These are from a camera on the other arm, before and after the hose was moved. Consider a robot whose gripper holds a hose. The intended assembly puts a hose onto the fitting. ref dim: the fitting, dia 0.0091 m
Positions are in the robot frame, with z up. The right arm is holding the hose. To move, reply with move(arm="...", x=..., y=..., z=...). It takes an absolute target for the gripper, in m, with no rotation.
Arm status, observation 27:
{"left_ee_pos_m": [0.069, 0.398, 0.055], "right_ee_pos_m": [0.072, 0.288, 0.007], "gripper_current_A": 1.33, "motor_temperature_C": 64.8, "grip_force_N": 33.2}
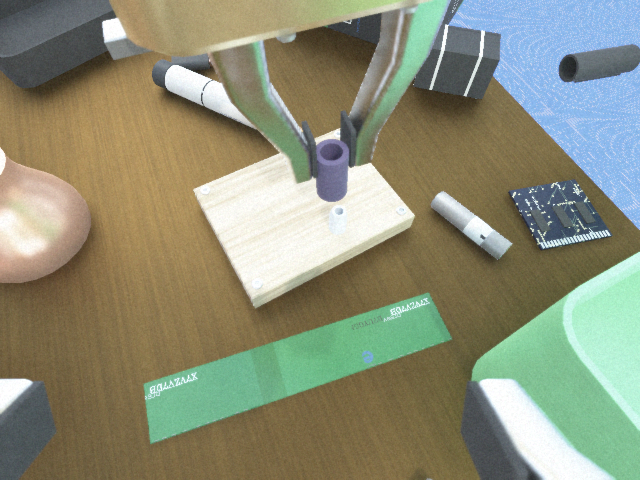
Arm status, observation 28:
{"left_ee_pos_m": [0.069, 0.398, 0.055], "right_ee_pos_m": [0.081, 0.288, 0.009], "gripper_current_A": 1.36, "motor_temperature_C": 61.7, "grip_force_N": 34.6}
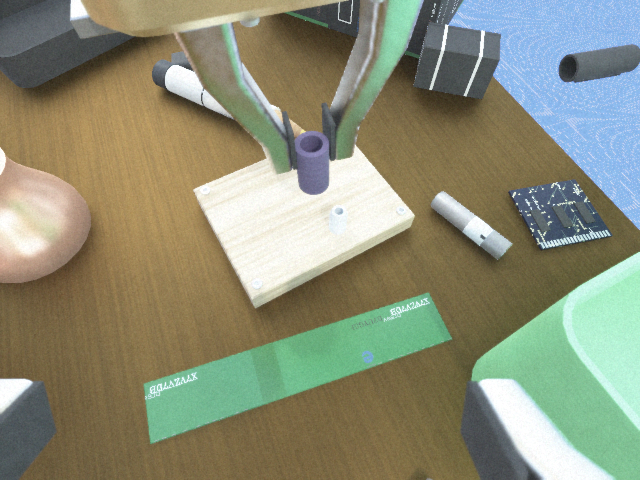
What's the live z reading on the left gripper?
0.055
